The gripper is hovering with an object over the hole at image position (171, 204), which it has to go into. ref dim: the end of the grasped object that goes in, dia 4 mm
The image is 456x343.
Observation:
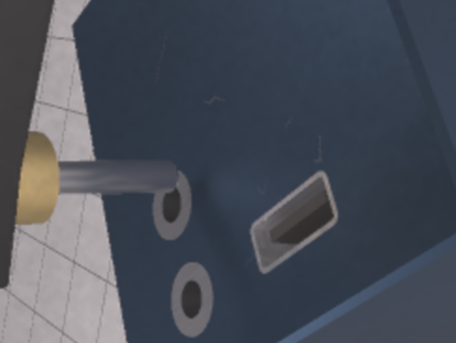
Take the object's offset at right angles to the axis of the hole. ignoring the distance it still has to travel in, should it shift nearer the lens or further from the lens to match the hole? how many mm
further from the lens, 3.2 mm
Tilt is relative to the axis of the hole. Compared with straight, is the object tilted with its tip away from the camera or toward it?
It's tilted with its tip away from the camera.
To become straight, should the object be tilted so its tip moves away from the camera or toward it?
It should be tilted so its tip moves toward the camera.
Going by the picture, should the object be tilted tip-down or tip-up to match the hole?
tip-down
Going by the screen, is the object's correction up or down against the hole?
The correction is down on the screen.
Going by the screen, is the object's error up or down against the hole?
The error is up on the screen.
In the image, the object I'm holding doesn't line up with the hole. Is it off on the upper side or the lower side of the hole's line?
upper
